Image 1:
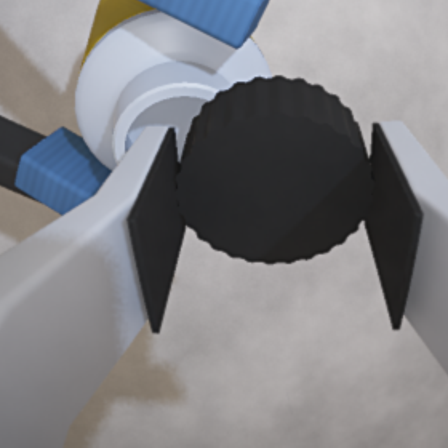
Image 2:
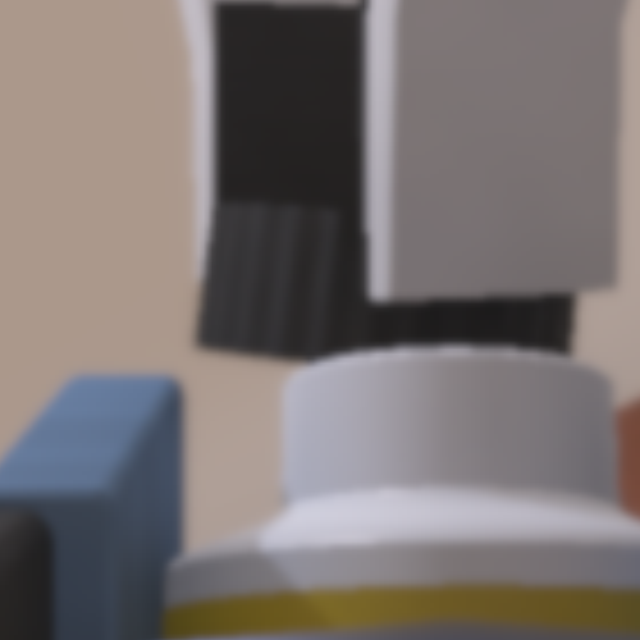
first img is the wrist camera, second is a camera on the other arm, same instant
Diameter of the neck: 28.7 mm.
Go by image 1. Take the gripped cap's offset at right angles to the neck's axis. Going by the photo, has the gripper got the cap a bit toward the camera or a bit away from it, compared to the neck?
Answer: A bit away from the camera, 5 mm.
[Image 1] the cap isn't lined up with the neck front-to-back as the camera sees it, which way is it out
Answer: back, away from the camera
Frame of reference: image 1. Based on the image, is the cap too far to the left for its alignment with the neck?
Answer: No
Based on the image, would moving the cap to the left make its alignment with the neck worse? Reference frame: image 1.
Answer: No
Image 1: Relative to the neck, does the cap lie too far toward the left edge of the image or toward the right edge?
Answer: It lies too far toward the right edge.
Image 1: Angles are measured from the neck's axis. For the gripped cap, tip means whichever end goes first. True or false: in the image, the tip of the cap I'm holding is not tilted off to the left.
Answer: True
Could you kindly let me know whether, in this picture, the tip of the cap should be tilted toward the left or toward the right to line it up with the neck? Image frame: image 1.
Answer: The tip should be tilted toward the left.
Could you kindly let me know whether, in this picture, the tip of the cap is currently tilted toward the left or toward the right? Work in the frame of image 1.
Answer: The tip is tilted toward the right.
